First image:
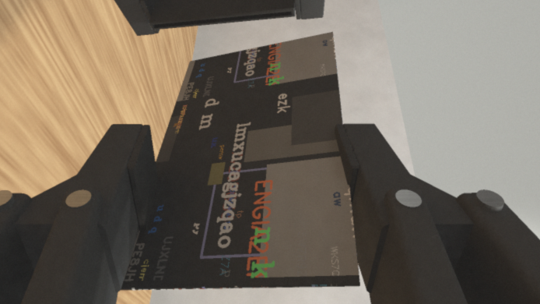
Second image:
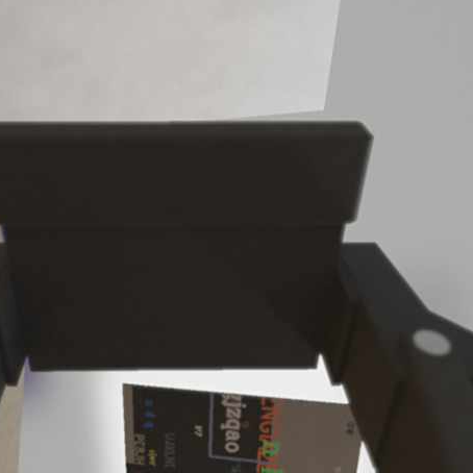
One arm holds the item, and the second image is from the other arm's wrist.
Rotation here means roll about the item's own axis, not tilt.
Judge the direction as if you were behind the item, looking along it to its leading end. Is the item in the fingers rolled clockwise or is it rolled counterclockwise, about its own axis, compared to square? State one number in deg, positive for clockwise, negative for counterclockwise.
-17.7
